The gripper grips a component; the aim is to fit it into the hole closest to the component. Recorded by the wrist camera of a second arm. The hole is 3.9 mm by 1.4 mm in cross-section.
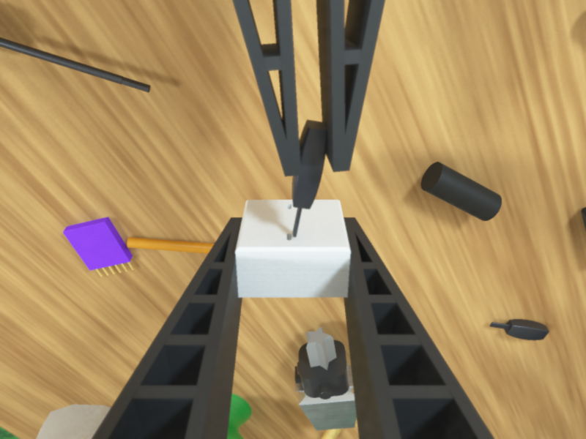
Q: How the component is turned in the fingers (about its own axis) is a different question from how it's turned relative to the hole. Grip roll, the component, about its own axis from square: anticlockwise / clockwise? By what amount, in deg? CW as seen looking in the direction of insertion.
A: Hard to tell from this view: somewhere between 10 deg clockwise and 27 deg anticlockwise. I'd look again from closer, or from another side.

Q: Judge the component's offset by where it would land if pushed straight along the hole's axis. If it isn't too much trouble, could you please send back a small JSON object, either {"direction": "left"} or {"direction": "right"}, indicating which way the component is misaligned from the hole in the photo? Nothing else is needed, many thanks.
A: {"direction": "right"}

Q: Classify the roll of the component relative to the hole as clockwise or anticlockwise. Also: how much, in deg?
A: Can't tell exactly from this view: somewhere between 16 deg clockwise and 21 deg anticlockwise. A closer look or another angle would help.

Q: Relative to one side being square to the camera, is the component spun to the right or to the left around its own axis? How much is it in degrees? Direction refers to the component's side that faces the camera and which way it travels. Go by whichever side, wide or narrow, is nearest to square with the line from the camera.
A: Can't tell exactly from this view: probably between 10 deg left and 27 deg right. A closer look or another angle would help.

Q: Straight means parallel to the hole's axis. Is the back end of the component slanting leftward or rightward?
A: It slants rightward.

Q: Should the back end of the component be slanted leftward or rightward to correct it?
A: It should be slanted leftward.
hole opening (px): (289, 236)
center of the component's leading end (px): (294, 234)
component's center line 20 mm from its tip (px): (307, 168)
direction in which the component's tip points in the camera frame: [-0.17, 0.87, 0.46]
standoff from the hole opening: 0.8 mm
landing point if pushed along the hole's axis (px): (294, 236)
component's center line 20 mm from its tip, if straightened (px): (294, 166)
